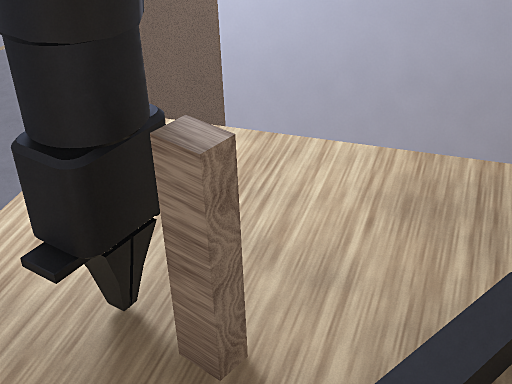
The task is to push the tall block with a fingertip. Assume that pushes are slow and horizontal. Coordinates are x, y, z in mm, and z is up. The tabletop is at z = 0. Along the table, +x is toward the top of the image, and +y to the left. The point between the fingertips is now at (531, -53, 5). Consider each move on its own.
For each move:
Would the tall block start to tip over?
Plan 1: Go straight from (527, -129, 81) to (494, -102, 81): Yes
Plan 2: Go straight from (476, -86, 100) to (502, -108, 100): Yes
